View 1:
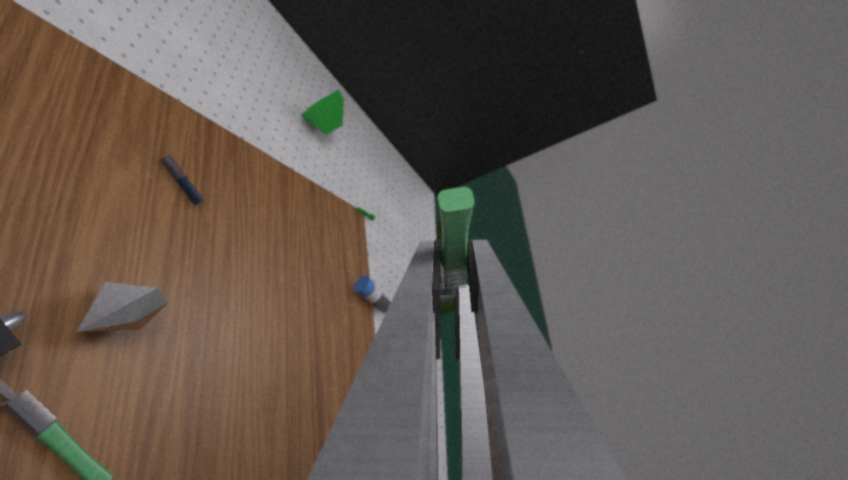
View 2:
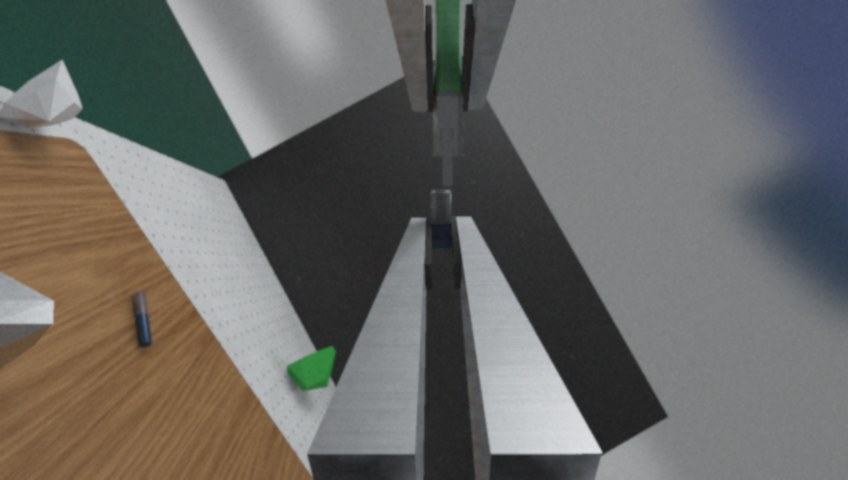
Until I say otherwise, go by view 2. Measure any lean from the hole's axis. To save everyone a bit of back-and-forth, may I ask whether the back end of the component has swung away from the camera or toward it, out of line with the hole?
Away
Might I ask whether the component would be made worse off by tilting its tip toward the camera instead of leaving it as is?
Yes
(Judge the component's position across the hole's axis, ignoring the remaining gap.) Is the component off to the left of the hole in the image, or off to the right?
It's off to the right.
